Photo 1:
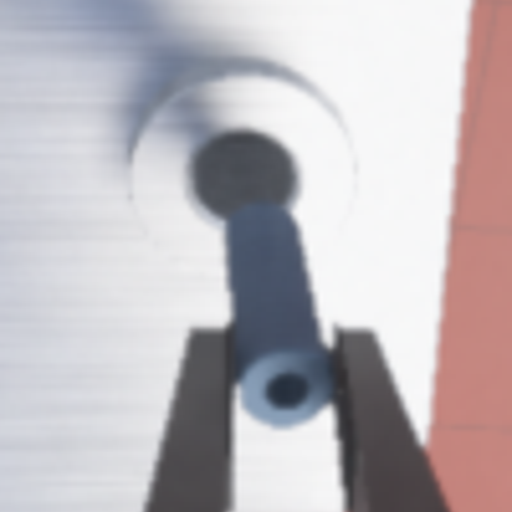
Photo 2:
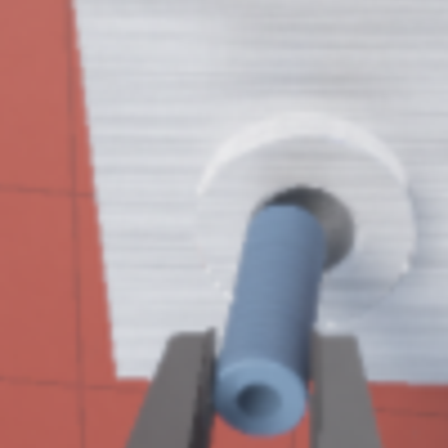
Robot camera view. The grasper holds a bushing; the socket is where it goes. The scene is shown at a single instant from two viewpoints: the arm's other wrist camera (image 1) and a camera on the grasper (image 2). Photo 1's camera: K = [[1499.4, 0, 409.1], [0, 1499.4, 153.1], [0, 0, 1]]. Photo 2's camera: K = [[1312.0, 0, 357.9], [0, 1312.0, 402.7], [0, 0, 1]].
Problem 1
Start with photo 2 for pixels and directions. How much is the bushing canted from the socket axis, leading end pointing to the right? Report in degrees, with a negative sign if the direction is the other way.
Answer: 2
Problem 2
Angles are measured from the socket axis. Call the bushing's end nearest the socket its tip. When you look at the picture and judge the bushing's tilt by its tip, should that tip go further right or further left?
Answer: The tip should go further left.
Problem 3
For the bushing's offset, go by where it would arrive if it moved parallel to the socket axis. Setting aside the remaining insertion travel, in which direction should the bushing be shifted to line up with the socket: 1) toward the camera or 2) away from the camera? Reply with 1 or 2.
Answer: 2
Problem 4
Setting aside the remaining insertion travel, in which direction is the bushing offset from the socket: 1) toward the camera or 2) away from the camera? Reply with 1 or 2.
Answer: 1
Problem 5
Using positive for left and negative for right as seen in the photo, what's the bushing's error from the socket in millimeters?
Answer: +2.2 mm
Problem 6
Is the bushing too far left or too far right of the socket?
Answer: left
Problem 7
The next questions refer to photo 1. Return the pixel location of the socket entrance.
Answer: [243, 181]
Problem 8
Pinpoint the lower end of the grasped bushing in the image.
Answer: [262, 238]
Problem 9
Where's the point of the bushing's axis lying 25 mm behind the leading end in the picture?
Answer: [282, 365]
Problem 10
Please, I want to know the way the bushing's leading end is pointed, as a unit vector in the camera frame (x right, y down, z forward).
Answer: [-0.16, -0.43, 0.89]
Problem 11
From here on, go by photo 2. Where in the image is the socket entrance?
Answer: [305, 236]
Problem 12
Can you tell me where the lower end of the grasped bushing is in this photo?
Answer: [285, 241]
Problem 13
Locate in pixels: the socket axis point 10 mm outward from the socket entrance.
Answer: [301, 281]
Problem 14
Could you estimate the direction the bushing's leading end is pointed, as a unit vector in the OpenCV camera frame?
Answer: [0.04, -0.61, 0.79]
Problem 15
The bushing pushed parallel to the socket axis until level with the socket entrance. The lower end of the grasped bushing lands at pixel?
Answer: [288, 210]
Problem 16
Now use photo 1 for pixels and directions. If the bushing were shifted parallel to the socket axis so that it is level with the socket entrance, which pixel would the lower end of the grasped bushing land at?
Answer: [260, 208]
